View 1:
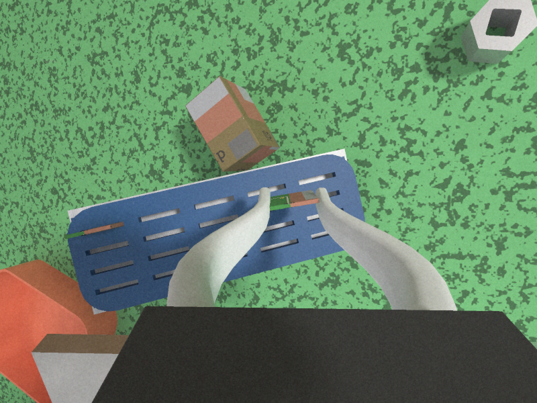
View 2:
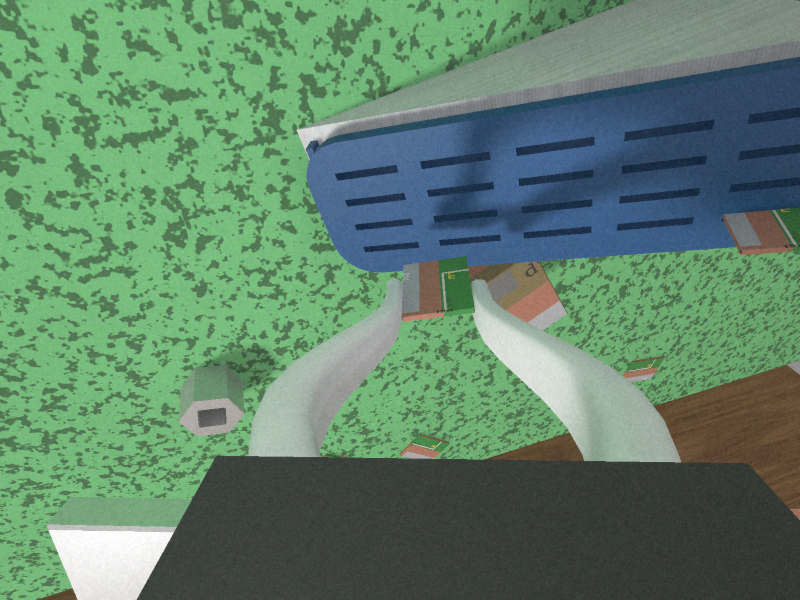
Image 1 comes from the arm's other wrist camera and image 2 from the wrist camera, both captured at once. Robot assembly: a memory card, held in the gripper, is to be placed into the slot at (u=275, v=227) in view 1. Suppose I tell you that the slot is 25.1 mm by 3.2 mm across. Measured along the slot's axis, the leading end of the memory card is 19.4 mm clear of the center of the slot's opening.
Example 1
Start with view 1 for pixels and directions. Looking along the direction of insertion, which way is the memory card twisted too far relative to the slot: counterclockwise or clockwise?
clockwise

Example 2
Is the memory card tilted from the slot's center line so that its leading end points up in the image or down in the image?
up

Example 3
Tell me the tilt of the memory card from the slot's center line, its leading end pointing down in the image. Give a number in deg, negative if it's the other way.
-9.3

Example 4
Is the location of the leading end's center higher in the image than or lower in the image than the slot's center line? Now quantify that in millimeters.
higher, 20.3 mm

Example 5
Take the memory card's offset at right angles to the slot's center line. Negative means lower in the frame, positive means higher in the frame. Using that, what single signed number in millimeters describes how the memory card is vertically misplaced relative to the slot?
+20.3 mm

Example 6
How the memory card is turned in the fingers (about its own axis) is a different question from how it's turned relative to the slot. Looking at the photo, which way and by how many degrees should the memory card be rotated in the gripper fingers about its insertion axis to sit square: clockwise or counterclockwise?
clockwise, 9.9°

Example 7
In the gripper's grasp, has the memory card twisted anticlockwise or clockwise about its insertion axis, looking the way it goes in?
Anticlockwise

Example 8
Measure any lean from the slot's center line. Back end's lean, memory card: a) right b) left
b

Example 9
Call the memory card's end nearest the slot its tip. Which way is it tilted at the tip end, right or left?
right
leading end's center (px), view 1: (291, 194)
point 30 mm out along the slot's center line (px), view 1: (283, 231)
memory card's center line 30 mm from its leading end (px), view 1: (294, 203)
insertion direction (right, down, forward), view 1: [-0.12, -0.01, 0.99]
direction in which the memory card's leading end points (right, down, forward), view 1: [0.03, -0.17, 0.99]
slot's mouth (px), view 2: (460, 189)
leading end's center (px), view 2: (434, 262)
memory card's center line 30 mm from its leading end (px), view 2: (437, 311)
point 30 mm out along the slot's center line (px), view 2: (452, 239)
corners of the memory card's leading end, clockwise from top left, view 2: (403, 264), (466, 255), (466, 260), (404, 269)
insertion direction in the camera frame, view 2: [0.17, -0.71, 0.68]
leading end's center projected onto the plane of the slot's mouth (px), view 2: (440, 231)
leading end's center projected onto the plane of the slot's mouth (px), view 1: (285, 195)

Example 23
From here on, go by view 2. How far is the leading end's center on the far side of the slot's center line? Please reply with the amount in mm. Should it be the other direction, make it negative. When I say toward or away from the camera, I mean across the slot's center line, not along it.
20.8

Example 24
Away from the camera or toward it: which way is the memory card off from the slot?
away
